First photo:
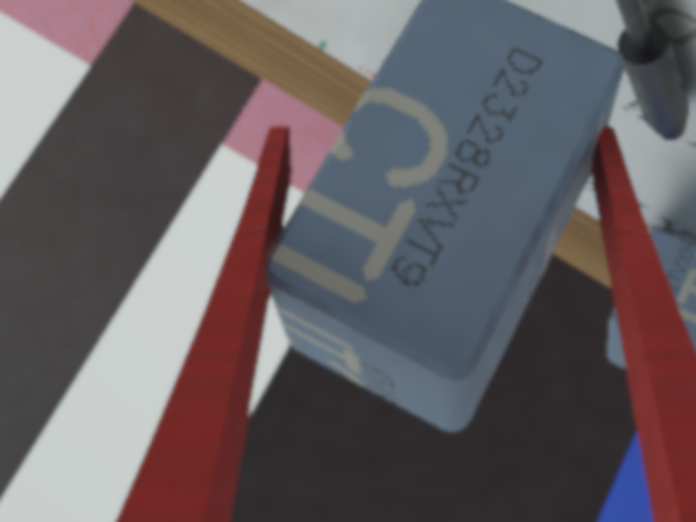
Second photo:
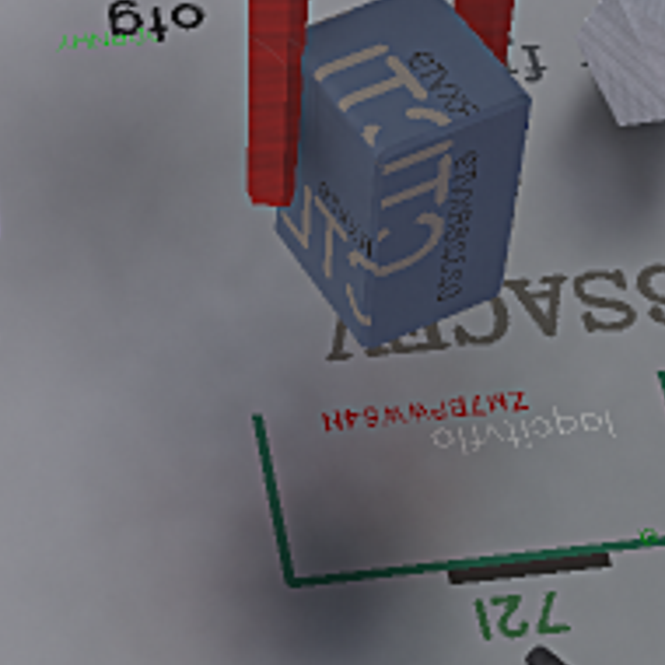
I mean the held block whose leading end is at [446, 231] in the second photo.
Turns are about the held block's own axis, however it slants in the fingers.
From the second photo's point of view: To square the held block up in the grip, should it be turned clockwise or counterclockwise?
clockwise
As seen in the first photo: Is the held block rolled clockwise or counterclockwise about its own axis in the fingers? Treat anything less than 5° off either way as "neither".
clockwise
